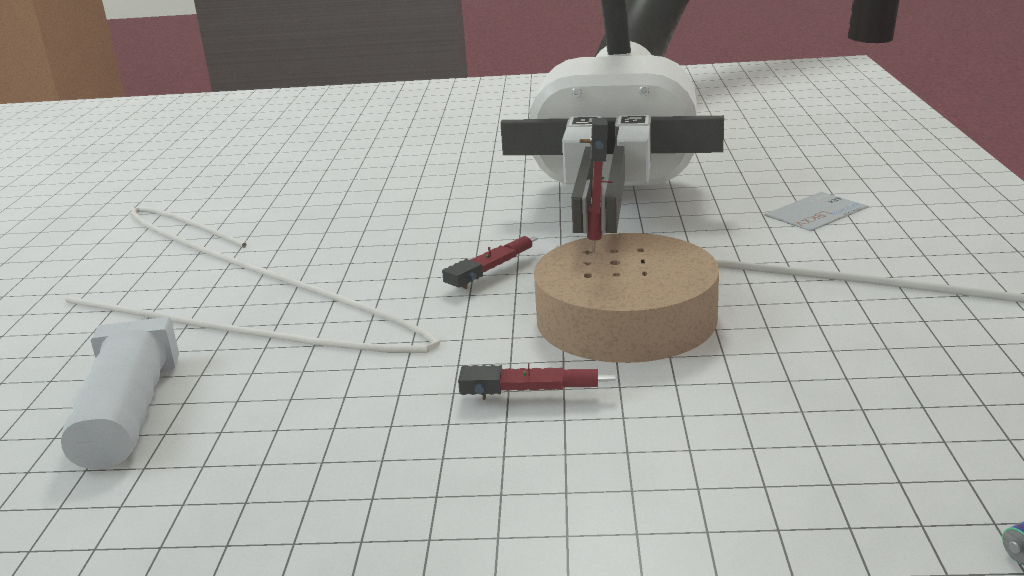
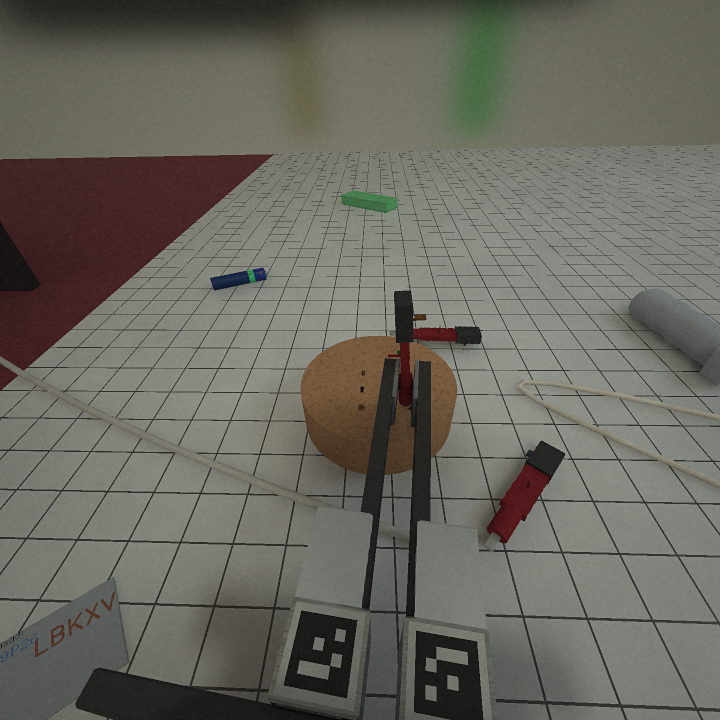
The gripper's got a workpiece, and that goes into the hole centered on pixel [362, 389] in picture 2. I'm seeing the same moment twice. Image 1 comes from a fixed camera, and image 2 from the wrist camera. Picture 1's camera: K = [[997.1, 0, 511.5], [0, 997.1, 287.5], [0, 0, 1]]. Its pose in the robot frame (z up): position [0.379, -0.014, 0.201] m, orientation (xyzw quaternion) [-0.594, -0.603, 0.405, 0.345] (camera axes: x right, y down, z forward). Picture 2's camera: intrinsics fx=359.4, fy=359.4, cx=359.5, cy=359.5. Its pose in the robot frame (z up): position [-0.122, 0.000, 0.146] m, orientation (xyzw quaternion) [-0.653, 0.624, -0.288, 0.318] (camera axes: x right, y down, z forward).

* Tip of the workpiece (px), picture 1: (593, 250)
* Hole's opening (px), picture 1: (642, 261)
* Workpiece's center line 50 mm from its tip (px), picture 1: (599, 137)
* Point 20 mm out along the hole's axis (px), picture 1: (642, 216)
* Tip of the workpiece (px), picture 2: (406, 409)
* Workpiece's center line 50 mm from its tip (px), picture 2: (403, 314)
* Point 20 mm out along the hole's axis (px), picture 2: (361, 356)
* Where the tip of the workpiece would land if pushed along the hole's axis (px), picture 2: (405, 409)
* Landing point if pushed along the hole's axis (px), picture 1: (593, 251)
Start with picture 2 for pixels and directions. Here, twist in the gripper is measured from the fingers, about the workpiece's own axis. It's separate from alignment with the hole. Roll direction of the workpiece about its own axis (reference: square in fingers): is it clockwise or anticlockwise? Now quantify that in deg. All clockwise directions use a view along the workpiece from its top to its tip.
Hard to tell from this view: somewhere between 14° clockwise and 31° anticlockwise. I'd look again from closer, or from another side.
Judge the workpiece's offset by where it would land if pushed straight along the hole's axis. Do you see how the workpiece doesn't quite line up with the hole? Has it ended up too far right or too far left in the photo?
It's ended up too far right.
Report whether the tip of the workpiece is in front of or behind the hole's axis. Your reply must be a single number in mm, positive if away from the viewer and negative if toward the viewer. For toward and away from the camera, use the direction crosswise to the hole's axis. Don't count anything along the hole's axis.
-12.2
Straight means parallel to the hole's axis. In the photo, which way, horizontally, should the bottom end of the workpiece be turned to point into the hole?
Left
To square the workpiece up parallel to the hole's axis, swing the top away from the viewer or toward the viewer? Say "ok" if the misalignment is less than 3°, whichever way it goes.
ok
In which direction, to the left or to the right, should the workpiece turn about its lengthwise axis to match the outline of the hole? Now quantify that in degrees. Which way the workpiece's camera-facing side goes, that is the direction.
Hard to tell from this view: somewhere between 21° left and 23° right. I'd look again from closer, or from another side.
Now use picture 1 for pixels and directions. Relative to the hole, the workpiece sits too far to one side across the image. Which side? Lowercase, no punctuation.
left
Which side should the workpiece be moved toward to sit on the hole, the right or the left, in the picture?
right
